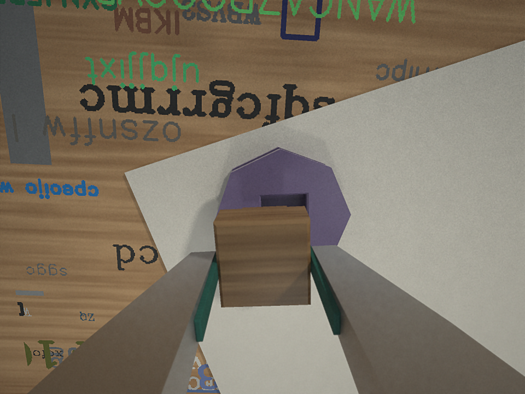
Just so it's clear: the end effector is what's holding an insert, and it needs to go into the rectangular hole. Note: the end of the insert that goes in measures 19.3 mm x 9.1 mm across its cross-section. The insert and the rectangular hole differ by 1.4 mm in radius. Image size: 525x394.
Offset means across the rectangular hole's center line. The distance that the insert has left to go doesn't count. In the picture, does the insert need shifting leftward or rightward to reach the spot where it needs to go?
It needs shifting rightward.
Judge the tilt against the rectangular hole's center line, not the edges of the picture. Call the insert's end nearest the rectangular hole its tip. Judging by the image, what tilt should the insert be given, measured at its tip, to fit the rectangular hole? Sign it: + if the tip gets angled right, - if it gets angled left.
-2.8°
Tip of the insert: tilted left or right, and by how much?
Right by 2.8°
